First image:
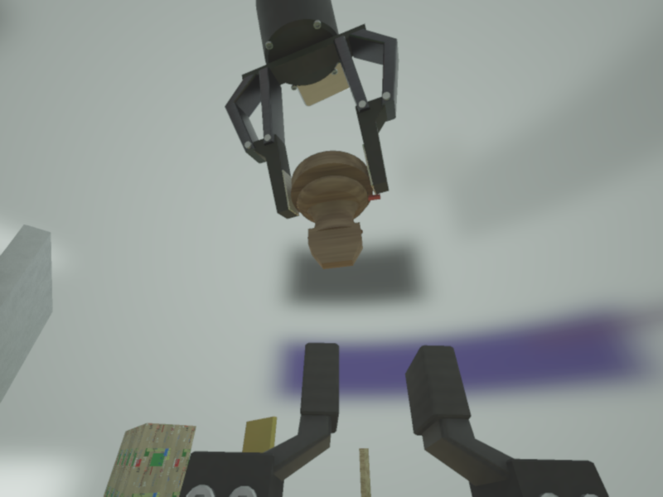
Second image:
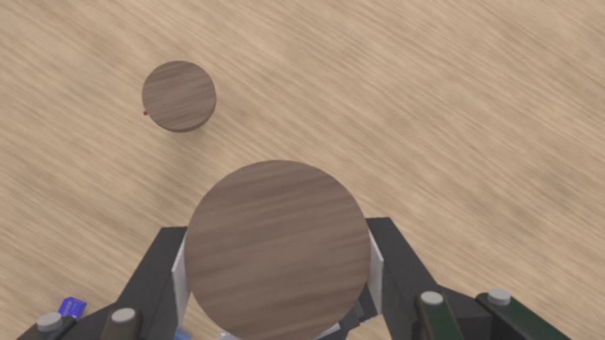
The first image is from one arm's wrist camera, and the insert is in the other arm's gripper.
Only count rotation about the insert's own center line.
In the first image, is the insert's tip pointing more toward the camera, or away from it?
toward
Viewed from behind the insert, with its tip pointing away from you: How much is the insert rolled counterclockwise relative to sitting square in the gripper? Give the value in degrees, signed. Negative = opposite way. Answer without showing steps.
11
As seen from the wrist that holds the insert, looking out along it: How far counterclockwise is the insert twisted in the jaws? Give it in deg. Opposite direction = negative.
11
